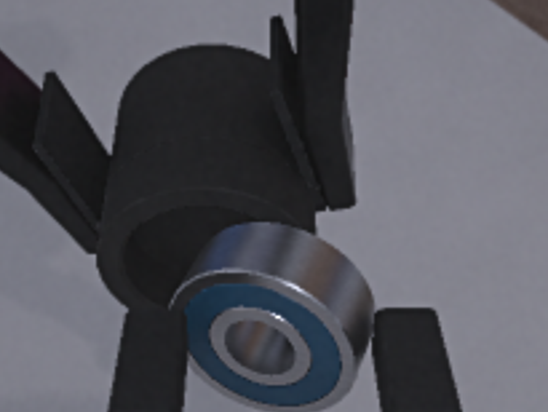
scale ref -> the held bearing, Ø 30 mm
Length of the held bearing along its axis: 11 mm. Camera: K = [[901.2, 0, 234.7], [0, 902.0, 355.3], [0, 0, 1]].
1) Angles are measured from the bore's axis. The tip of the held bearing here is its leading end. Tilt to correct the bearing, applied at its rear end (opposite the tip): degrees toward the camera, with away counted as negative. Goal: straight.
-6.4°
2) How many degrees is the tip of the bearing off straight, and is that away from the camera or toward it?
6.4°, away from the camera
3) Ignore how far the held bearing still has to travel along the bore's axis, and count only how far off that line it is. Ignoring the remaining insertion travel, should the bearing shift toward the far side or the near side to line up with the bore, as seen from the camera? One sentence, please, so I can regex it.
It should shift toward the far side.
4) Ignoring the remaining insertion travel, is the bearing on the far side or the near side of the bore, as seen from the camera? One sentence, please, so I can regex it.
It is on the near side.
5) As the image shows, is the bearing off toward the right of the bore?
Yes
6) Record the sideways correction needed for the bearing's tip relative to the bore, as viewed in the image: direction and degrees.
Left, 19.0°
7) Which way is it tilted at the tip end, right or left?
right
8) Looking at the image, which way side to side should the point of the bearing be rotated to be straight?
Left
